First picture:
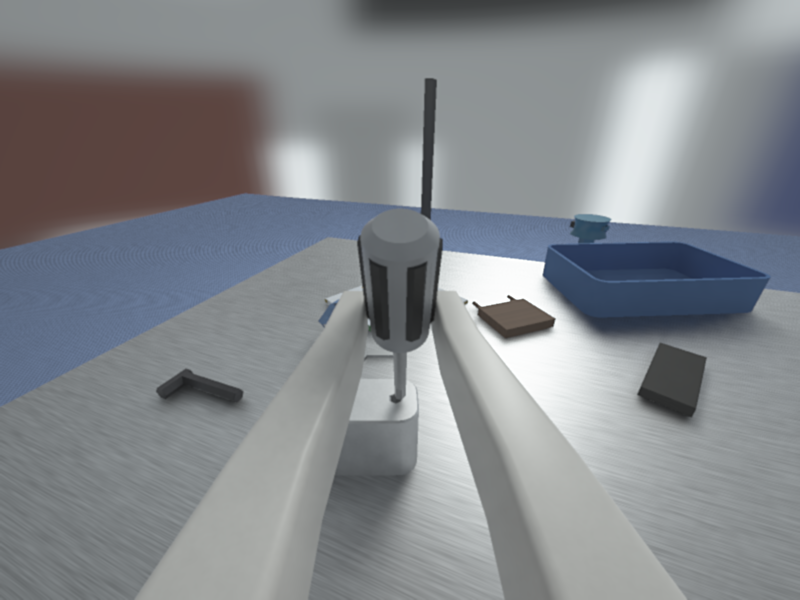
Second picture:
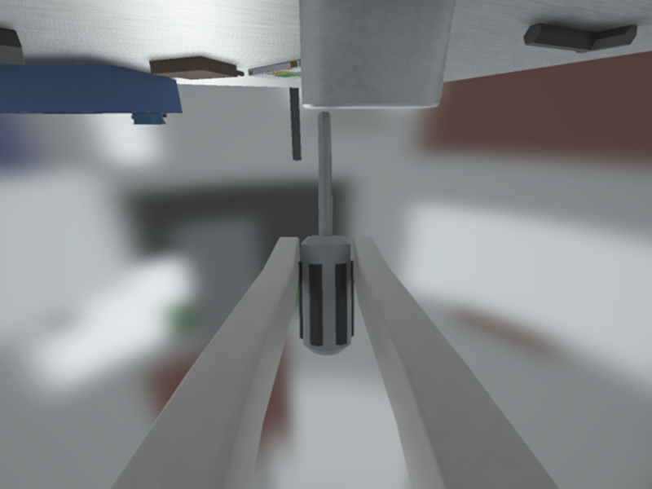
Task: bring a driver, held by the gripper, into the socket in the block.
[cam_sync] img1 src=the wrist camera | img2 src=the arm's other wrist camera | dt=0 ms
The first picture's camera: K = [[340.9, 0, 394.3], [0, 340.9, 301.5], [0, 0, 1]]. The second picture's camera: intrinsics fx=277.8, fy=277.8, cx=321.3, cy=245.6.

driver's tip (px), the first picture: (400, 395)
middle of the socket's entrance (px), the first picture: (395, 398)
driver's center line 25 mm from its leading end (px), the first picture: (400, 366)
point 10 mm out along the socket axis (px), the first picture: (395, 381)
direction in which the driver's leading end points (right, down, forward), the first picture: [0.01, 0.65, 0.76]
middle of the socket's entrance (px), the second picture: (329, 107)
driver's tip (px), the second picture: (324, 113)
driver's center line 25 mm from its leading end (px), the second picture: (325, 178)
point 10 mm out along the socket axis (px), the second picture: (329, 135)
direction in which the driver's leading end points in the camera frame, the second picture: [-0.01, -1.00, -0.05]
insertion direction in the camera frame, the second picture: [0.00, -0.91, -0.42]
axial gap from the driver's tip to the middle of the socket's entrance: 2.0 mm
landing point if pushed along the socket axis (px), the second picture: (324, 107)
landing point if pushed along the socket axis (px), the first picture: (400, 398)
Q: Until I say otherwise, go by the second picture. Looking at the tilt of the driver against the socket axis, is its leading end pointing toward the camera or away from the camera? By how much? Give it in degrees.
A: 22° away
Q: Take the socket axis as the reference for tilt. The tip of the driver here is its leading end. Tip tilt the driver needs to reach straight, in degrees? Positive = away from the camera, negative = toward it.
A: -22°
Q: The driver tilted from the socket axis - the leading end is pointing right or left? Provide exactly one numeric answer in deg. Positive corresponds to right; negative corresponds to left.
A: -1
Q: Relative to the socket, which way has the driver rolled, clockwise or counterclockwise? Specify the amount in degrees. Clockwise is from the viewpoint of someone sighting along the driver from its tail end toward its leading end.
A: Can't tell exactly from this view: somewhere between 12° counterclockwise and 41° counterclockwise. I'd look again from closer, or from another side.
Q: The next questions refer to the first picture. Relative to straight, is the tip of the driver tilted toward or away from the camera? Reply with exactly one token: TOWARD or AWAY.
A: AWAY
